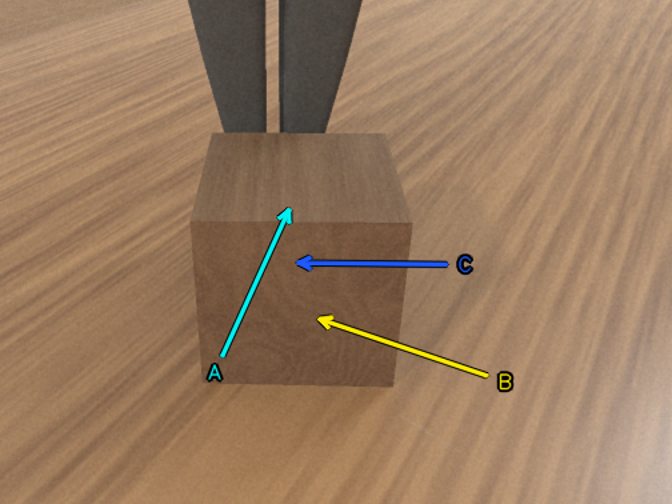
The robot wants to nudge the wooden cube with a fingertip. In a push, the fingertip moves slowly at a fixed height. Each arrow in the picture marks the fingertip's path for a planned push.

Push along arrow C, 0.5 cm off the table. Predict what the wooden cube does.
It slides, and turns counterclockwise by about 45° (seen from above).
